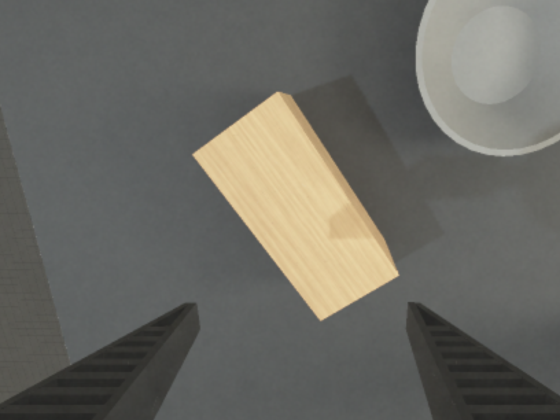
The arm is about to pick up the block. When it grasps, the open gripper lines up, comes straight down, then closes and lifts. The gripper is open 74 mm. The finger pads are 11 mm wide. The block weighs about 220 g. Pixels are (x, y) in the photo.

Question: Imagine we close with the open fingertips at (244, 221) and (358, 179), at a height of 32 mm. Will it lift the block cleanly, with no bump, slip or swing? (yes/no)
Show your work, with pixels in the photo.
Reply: Way in: clear.
The fingers overlap it by 29 mm from their tips.
Width at the pads: 57 mm
Once gripped, the pads press on it about 15° from head-on.
Weight: about 220 g
Center of mass: (305, 204), 5 mm horizontally from the middle of where it's gripped
The pads can hold that.
Answer: yes
